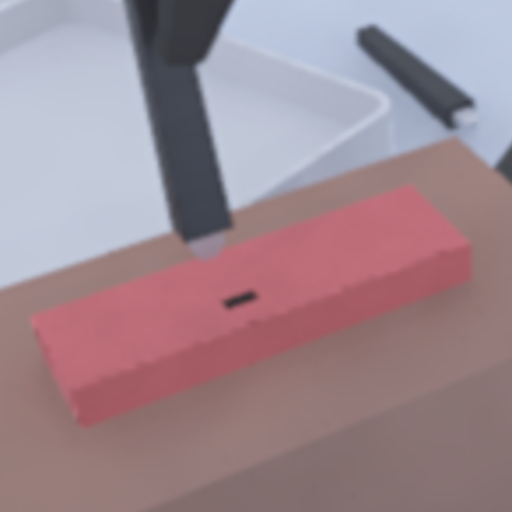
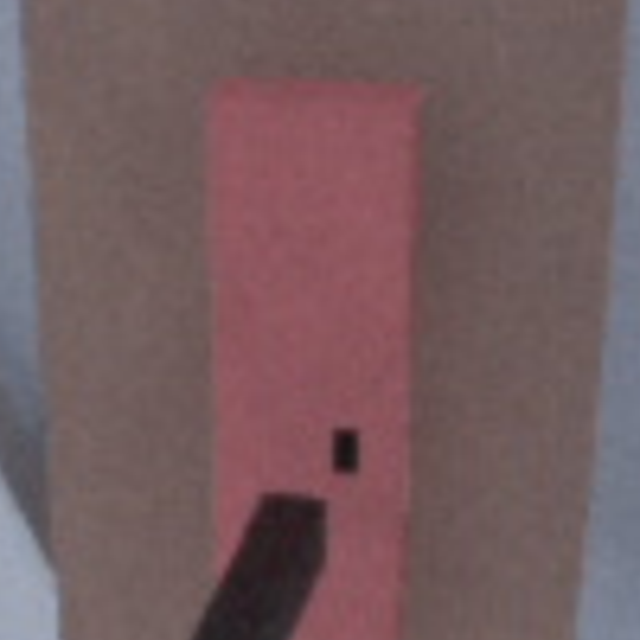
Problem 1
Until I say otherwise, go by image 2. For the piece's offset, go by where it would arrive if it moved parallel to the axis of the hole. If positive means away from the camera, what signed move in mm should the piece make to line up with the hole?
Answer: -4 mm
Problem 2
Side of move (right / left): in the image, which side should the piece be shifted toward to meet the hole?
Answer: Right
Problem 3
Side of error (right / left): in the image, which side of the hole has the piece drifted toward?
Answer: Left
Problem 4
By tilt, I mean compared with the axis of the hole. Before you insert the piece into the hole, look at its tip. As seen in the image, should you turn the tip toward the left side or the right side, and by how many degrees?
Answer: The left side, 7 degrees
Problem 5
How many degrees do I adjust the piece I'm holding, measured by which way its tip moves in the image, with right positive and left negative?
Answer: -7°
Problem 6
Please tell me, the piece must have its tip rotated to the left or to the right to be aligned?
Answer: To the left.
